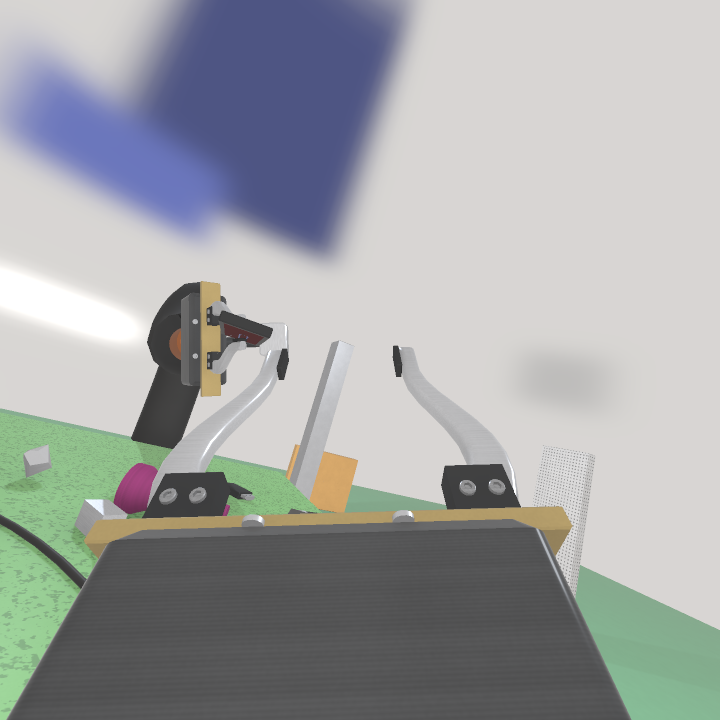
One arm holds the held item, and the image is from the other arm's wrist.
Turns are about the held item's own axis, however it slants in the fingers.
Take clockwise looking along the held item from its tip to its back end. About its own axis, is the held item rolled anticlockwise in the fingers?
no
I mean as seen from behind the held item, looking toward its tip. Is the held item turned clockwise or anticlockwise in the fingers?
anticlockwise
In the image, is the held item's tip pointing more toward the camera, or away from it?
toward
